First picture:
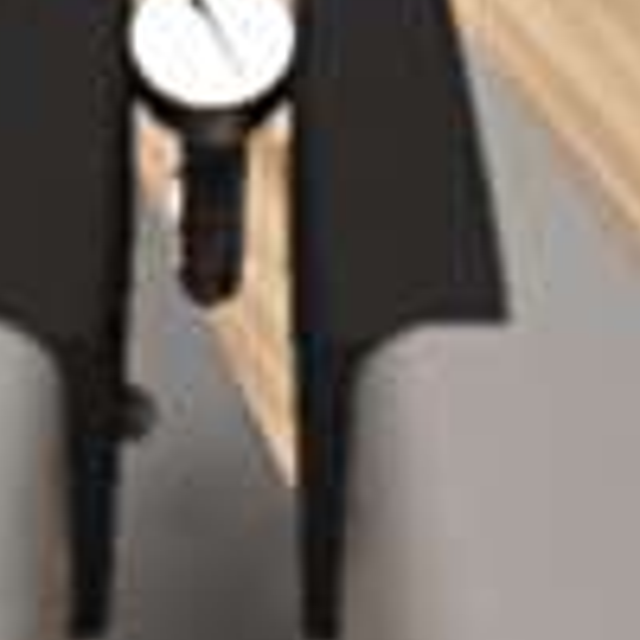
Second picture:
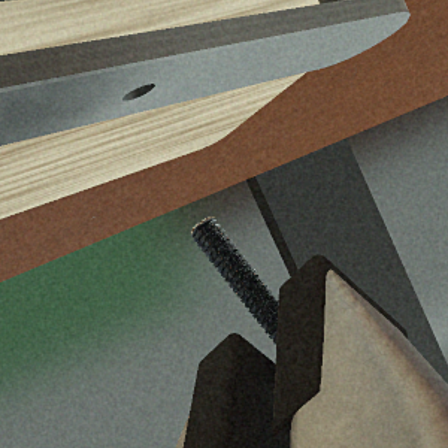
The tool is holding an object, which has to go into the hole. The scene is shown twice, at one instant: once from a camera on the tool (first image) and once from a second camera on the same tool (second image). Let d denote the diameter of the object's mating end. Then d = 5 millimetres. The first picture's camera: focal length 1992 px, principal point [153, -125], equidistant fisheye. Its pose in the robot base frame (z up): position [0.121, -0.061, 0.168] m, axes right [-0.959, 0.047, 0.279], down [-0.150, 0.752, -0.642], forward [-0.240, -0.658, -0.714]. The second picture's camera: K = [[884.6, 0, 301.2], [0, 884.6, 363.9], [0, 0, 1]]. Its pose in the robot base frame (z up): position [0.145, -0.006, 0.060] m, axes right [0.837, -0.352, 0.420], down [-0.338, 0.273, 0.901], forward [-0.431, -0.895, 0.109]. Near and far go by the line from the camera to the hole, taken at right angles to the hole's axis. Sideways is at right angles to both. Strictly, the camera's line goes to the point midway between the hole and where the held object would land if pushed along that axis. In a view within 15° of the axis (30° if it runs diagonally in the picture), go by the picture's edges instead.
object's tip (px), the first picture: [210, 277]
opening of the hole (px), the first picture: [125, 412]
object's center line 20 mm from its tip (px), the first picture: [211, 157]
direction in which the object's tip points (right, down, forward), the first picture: [0.02, 0.56, 0.83]
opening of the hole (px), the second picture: [138, 92]
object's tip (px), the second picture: [201, 226]
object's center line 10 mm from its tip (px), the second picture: [239, 274]
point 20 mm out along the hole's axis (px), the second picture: [194, 209]
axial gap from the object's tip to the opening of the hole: 22.9 mm
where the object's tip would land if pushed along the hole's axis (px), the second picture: [138, 92]
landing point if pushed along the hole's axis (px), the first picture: [125, 412]
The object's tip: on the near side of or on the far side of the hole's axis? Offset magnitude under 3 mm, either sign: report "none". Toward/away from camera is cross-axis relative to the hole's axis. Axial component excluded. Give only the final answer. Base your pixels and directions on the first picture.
none
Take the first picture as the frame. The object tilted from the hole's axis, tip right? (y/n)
yes
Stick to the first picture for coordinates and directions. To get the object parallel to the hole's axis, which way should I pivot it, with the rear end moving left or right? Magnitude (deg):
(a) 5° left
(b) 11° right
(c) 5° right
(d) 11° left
b
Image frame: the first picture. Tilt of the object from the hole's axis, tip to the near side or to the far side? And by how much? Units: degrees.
15° to the far side
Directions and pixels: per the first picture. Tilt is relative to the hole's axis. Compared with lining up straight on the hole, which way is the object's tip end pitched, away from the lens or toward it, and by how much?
Away from the lens, 15°
